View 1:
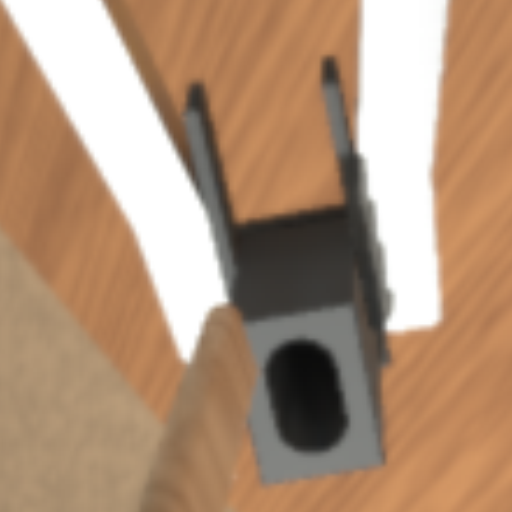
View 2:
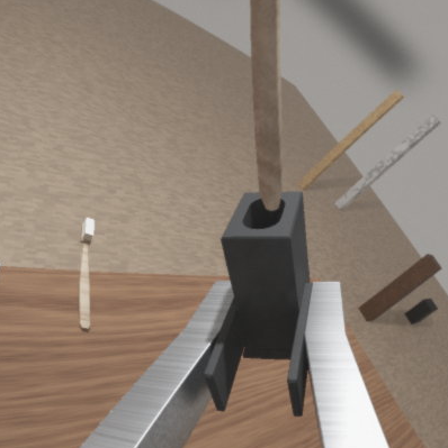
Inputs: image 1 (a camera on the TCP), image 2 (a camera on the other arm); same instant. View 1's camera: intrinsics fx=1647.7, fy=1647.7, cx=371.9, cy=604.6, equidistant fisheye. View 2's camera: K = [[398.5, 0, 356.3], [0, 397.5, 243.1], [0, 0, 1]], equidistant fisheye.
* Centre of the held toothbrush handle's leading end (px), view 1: (234, 332)
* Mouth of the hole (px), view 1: (306, 397)
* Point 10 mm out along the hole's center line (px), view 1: (304, 430)
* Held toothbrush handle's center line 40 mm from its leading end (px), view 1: (189, 489)
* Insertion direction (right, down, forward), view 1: [-0.01, -0.50, 0.87]
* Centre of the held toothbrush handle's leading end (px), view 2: (273, 202)
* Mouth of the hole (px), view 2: (264, 212)
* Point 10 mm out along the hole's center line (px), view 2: (259, 173)
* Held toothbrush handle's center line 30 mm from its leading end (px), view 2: (266, 44)
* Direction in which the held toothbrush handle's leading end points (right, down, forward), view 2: [-0.04, 0.83, 0.56]
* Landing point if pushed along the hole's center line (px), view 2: (278, 243)
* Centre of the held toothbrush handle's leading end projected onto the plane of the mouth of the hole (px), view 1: (239, 304)
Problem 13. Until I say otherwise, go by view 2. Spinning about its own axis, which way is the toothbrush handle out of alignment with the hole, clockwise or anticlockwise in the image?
It's out anticlockwise.
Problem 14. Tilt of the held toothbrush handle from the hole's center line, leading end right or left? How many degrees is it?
Left, 2°
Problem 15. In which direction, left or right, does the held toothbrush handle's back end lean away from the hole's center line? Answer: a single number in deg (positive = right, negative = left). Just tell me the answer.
2
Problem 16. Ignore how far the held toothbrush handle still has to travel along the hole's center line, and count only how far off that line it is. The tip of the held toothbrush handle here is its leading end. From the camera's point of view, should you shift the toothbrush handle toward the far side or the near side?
The far side
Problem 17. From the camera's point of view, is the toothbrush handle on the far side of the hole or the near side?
The near side
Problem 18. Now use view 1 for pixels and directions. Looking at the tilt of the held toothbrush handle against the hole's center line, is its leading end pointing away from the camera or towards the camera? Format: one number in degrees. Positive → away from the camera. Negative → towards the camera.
-1
